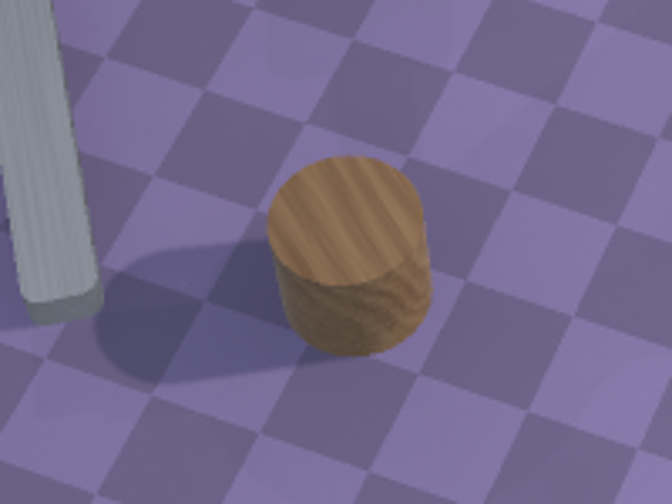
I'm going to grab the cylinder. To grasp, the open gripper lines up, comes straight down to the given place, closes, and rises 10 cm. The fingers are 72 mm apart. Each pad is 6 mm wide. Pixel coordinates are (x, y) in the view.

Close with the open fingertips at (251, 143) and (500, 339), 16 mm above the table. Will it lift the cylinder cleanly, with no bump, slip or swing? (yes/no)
yes
